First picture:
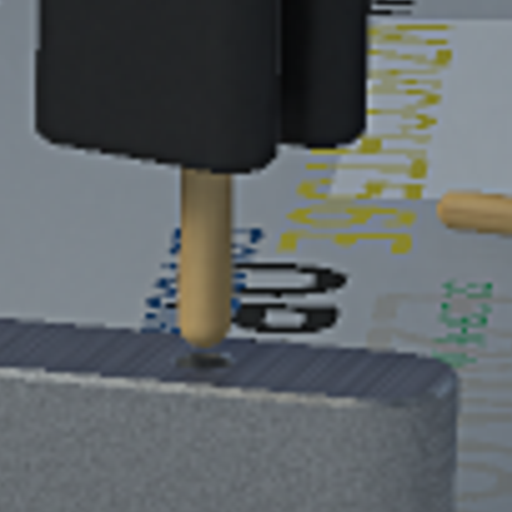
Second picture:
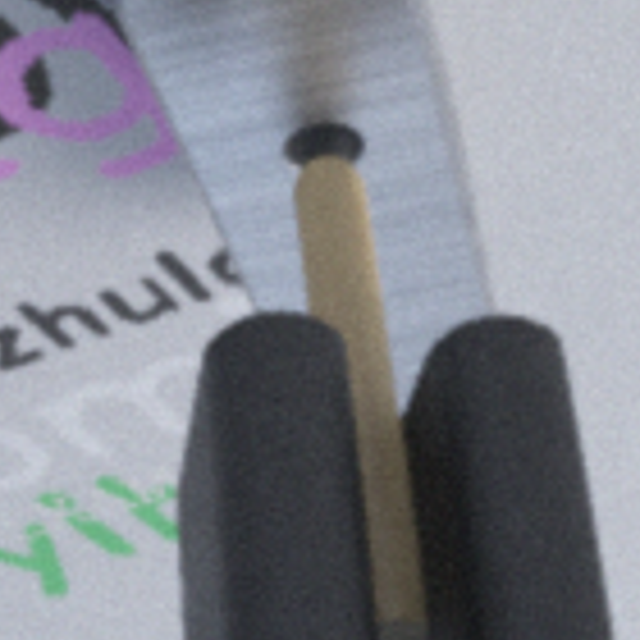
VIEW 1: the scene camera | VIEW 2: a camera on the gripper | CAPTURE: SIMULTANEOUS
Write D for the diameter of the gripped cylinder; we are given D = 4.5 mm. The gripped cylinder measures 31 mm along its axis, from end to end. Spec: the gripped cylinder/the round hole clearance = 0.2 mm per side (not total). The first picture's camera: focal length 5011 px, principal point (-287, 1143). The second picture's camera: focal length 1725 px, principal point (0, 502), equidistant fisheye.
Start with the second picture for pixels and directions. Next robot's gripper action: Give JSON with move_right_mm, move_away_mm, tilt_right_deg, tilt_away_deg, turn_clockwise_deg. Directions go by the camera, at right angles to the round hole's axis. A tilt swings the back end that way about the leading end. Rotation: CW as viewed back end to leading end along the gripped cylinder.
{"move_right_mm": 0.0, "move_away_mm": 0.0, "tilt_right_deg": 0, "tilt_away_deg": 0, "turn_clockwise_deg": 0}
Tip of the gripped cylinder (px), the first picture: (204, 346)
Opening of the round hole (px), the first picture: (204, 361)
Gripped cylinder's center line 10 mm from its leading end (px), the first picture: (206, 230)
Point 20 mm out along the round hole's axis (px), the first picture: (209, 127)
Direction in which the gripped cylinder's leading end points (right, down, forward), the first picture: [0.02, 0.91, 0.41]
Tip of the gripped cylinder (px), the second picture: (325, 165)
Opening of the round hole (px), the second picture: (323, 149)
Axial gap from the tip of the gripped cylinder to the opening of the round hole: 1.3 mm
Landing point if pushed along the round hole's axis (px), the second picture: (322, 149)
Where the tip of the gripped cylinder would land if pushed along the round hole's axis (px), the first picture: (204, 360)
